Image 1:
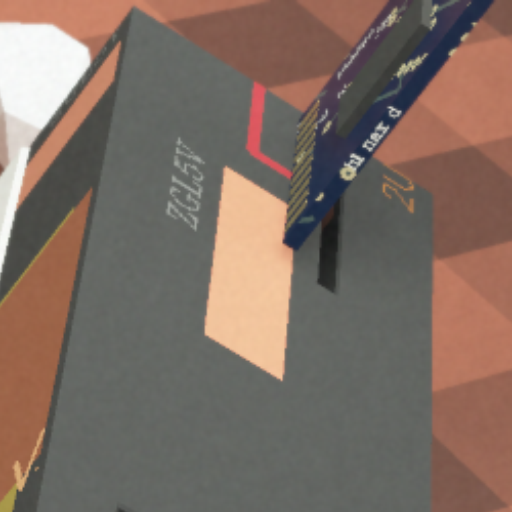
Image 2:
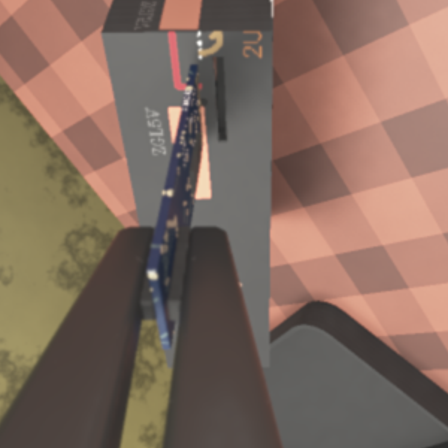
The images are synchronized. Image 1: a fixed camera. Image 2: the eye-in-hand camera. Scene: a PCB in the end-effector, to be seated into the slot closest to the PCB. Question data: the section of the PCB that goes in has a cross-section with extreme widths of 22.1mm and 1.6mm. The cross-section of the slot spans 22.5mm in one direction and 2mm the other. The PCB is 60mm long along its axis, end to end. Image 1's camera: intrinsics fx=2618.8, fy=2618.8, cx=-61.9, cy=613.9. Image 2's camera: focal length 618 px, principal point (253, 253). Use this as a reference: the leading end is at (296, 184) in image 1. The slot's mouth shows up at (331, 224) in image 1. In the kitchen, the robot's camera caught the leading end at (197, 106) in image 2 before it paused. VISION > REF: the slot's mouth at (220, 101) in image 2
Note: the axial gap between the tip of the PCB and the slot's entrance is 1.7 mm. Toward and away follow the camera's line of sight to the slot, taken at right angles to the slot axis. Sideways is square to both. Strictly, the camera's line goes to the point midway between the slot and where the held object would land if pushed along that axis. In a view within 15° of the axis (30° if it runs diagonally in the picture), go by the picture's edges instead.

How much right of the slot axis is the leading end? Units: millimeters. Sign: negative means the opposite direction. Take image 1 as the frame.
-5.0
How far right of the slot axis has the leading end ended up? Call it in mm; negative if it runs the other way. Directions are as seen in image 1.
-5.0
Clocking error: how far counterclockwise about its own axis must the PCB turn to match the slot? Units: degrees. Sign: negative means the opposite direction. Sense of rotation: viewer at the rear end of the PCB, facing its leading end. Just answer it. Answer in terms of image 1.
1
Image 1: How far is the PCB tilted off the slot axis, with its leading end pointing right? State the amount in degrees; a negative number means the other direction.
2
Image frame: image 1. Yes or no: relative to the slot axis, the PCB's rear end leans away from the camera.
No
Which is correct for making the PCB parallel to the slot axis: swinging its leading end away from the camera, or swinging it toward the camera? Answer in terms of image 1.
Toward
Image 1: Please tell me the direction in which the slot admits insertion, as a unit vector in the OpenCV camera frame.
[-0.51, 0.61, 0.61]
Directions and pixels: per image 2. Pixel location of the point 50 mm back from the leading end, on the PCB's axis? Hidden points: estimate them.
(167, 268)
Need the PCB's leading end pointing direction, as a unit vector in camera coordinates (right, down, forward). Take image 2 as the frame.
[0.04, -0.74, 0.67]
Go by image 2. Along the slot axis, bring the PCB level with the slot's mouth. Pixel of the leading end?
(197, 102)
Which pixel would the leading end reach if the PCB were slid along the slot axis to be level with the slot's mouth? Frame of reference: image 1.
(286, 196)
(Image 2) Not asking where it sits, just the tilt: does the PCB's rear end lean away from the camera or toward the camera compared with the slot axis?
Away
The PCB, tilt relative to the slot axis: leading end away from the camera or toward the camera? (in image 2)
Toward
